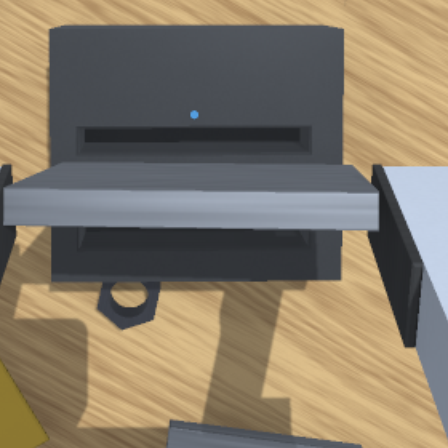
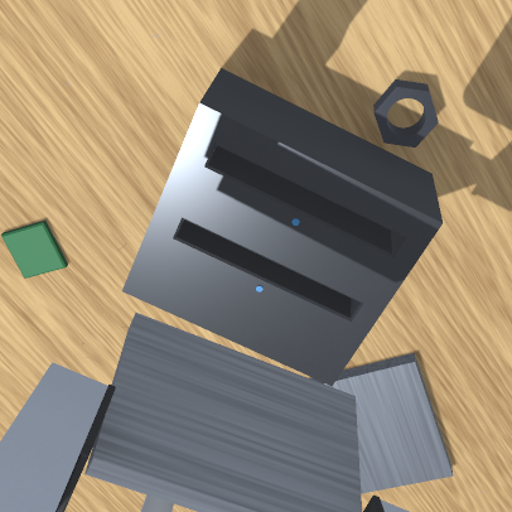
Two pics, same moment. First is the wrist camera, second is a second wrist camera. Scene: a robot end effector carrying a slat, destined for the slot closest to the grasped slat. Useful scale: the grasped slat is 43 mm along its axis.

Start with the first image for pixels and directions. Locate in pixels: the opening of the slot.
[194, 140]
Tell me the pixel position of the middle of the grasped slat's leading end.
[206, 177]
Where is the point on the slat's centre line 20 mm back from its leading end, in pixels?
[199, 190]
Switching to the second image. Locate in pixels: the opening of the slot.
[268, 271]
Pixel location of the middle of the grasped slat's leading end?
[244, 363]
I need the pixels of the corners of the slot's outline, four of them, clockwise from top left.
[183, 220], [360, 303], [350, 319], [175, 237]
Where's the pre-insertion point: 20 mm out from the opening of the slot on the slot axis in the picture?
[261, 306]
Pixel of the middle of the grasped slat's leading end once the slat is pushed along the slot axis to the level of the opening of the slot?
[265, 269]
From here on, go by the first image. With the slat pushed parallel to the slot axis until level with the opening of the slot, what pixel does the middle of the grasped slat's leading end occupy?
[199, 141]
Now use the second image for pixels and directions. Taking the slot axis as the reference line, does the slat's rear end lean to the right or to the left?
Right
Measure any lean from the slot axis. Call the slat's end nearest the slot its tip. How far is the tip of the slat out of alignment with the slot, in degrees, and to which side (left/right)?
4 degrees, left
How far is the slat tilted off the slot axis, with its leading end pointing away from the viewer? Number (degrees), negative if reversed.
-6
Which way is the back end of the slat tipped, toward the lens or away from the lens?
Away from the lens
